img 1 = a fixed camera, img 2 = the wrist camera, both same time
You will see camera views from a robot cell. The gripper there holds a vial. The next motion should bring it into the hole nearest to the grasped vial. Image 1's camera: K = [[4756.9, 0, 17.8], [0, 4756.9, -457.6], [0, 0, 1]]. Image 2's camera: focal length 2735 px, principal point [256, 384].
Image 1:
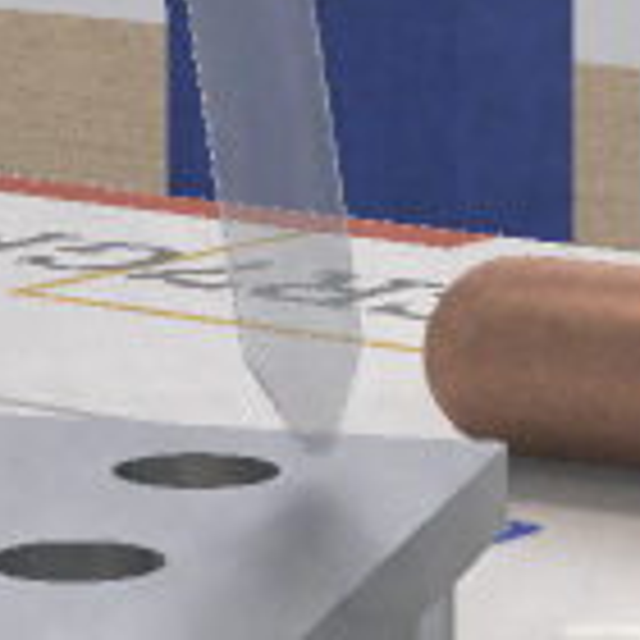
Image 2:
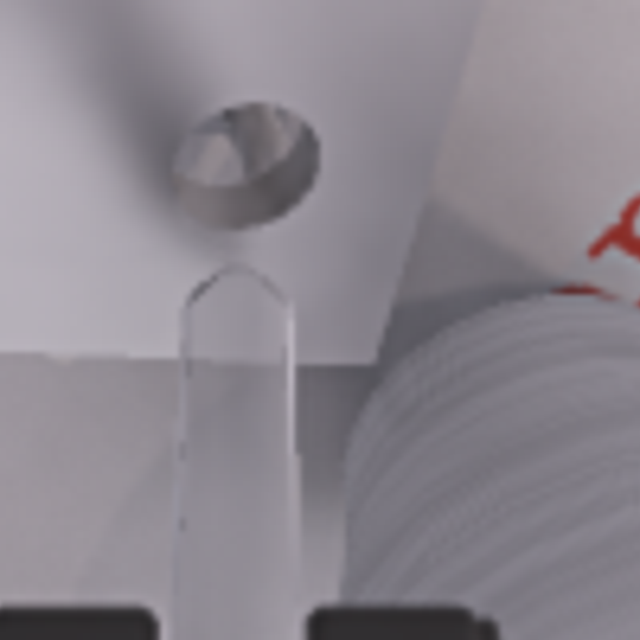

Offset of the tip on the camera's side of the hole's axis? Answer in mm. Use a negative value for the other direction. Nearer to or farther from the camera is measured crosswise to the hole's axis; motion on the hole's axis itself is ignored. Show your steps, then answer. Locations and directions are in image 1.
Image 1: tip at [318, 448], hole at [196, 470]
Image 2: tip at [238, 271], hole at [247, 167]
Let g be the gap along the axis, d the offset away from image 1's camera, and s the offset to the right in image 1
s ≈ 9.1 mm
In image 1 it looks 1.6 mm out along the axis: 0.98 g + 0.21 d = 1.6
In image 2 it looks -4.0 mm across the axis (right is positive): 0.97 d - 0.26 s = -4.0
Solving: g = 2.0 mm, d = -1.7 mm
Answer: 1.7
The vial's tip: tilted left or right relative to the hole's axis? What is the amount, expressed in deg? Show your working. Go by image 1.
Tip at [318, 448]
30 mm back along its center line: [260, 70]
If it were straight, that would be at [316, 46]
The difference has a component of 56.2 px left
At about 13.6 px/mm, that's 56.2 / 13.6 = 4.1 mm
Its tail end leans asin(4.1 / 30) = 8° that way, so its tip points right
Answer: right, 8°
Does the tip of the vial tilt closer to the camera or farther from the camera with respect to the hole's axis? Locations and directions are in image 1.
farther
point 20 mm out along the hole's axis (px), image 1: [195, 204]
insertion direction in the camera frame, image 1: [0.01, 1.00, 0.02]
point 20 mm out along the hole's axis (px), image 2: [304, 311]
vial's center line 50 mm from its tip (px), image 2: [233, 628]
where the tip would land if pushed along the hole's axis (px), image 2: [232, 257]
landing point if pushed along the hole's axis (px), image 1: [318, 475]
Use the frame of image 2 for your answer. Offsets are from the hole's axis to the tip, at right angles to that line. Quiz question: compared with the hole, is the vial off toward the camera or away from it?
Away from it
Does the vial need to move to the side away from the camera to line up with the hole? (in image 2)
No
